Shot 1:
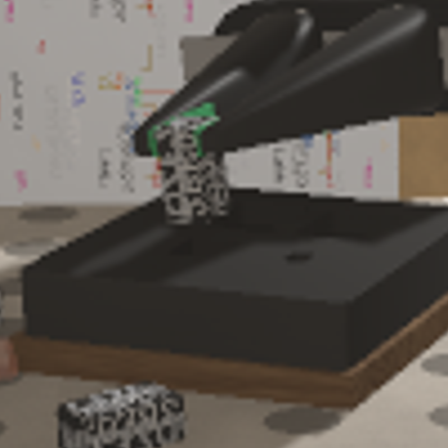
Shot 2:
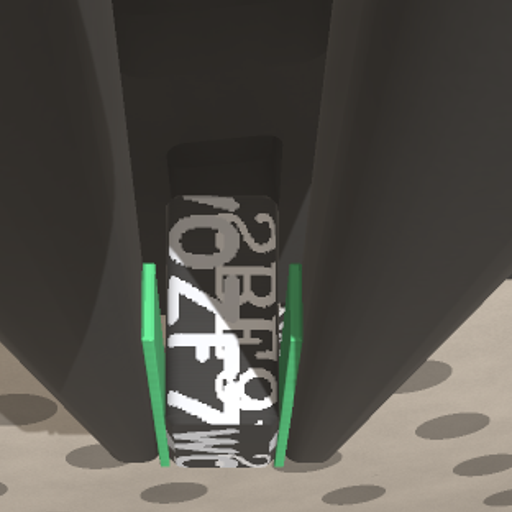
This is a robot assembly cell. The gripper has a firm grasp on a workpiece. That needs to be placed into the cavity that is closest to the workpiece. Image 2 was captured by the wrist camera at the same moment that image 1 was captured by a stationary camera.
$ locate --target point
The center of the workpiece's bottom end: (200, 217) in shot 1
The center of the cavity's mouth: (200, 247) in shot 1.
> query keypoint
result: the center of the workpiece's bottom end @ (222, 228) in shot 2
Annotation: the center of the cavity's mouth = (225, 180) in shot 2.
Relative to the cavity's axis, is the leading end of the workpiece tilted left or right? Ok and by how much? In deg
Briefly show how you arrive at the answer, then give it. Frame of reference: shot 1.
Leading end at (200, 217)
20 mm back along its center line: (190, 149)
If it were straight, that would be at (197, 149)
The difference has a component of 6.9 px left
At about 3.62 px/mm, that's 6.9 / 3.62 = 1.9 mm
Its back end leans asin(1.9 / 20) = 5° that way, so its leading end points right
Final answer: right, 5 degrees
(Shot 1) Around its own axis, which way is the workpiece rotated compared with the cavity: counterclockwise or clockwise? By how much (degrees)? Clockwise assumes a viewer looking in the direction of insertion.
clockwise, 1 degree
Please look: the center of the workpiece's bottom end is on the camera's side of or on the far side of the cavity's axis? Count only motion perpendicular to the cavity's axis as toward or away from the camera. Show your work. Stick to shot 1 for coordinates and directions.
Shot 1: leading end at (200, 217), cavity at (200, 247)
Shot 2: leading end at (222, 228), cavity at (225, 180)
Let g be the gap along the axis, d the offset away from shot 1's camera, and s the offset to the right in shot 1
s ≈ 0.1 mm
In shot 1 it looks 8.4 mm out along the axis: 0.96 g + 0.27 d = 8.4
In shot 2 it looks 5.4 mm out along the axis: 0.86 g - 0.47 d - 0.2 s = 5.4
Solving: g = 7.9 mm, d = 3.0 mm
Final answer: far side
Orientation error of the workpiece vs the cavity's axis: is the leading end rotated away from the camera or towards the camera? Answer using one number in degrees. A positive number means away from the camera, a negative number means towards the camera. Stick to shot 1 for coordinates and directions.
-3
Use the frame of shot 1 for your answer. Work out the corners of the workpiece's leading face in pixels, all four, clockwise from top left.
(170, 224), (194, 211), (229, 211), (205, 224)
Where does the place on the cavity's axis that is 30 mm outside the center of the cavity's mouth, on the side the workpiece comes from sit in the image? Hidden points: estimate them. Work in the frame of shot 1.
(196, 144)
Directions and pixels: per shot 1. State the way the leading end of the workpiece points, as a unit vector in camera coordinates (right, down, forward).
[0.08, 0.96, 0.28]
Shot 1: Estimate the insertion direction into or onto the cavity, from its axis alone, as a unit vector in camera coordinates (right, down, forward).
[-0.02, 0.95, 0.31]
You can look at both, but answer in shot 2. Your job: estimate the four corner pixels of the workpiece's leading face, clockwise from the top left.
(174, 194), (270, 195), (265, 258), (178, 258)
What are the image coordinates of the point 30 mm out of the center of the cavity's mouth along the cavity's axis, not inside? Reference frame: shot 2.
(251, 407)
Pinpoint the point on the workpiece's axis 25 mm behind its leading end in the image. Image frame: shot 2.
(222, 424)
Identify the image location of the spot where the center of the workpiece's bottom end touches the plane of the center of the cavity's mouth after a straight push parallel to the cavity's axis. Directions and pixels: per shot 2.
(215, 169)
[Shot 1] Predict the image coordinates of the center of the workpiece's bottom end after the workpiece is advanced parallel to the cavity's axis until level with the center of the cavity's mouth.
(201, 244)
